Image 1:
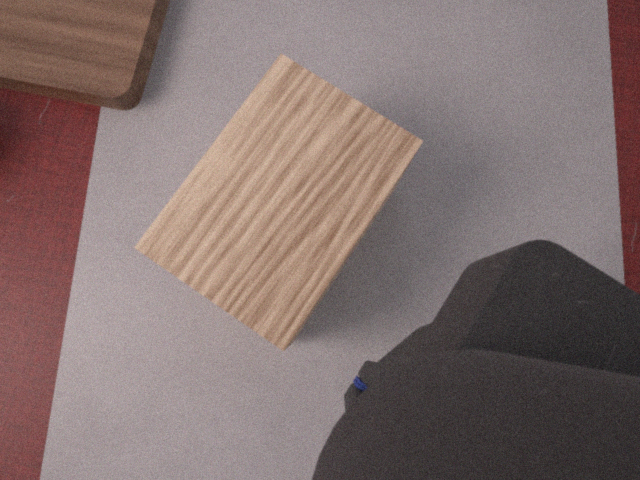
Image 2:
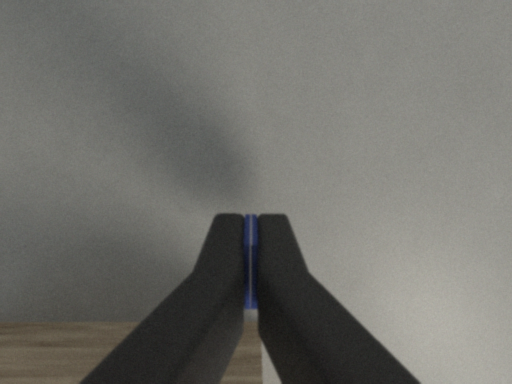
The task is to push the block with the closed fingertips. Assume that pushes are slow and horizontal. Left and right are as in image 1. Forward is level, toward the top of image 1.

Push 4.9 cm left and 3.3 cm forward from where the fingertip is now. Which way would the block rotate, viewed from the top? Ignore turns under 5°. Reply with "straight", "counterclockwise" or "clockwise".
clockwise
